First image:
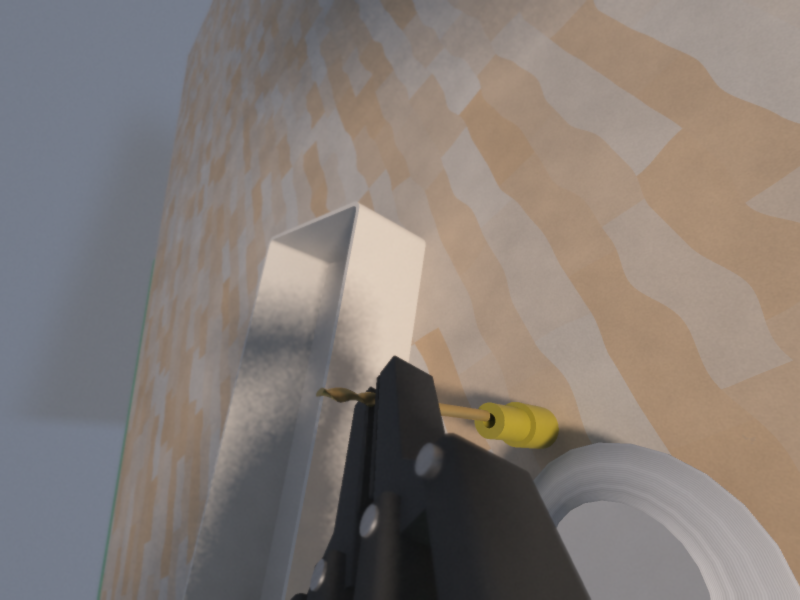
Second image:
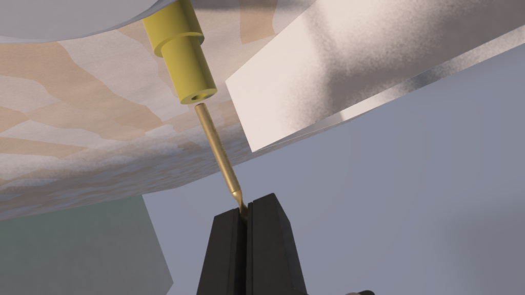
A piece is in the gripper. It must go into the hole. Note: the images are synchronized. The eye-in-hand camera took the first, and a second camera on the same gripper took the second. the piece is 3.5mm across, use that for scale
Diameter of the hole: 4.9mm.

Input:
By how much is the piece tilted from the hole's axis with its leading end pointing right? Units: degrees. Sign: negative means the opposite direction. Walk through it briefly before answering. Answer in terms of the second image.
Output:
Leading end at x=199, y=104
30 mm back along its center line: x=238, y=196
If it were straight, that would be at x=234, y=198
The difference has a component of 3.7 px right
At about 3.39 px/mm, that's 3.7 / 3.39 = 1.1 mm
Its back end leans asin(1.1 / 30) = 2° that way, so its leading end points left
Final answer: -2
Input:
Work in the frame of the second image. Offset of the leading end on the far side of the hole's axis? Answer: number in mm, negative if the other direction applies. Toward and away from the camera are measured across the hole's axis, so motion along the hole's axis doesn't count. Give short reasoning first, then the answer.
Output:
The second image: leading end at x=199, y=104, hole at x=199, y=96
The first image: leading end at x=486, y=415, hole at x=489, y=420
Let g be the gap along the axis, d the offset away from the second image's camera, and s the offset to the right in the second image
s ≈ -0.8 mm
In the second image it looks 2.3 mm out along the axis: 0.97 g + 0.25 d = 2.3
In the first image it looks -1.3 mm across the axis (down is positive): -0.87 d + 0.48 s = -1.3
Solving: g = 2.1 mm, d = 1.1 mm
Final answer: +1.1
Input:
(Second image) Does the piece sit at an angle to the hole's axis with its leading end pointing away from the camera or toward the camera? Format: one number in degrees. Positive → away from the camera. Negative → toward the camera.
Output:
-1
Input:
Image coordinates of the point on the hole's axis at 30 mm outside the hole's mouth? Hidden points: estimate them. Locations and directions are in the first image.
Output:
x=428, y=412
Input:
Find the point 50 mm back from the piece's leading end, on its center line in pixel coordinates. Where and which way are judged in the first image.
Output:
x=364, y=398
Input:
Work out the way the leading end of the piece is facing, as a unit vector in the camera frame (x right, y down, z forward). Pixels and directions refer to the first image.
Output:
[0.74, 0.26, 0.63]
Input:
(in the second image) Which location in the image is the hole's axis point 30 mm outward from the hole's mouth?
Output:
x=234, y=190
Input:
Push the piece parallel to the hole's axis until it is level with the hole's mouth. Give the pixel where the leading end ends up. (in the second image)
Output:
x=197, y=98
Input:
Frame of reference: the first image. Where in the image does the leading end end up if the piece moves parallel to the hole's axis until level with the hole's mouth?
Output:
x=489, y=416
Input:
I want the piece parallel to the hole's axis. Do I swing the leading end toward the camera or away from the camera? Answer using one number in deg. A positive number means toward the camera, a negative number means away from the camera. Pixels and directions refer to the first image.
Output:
-2
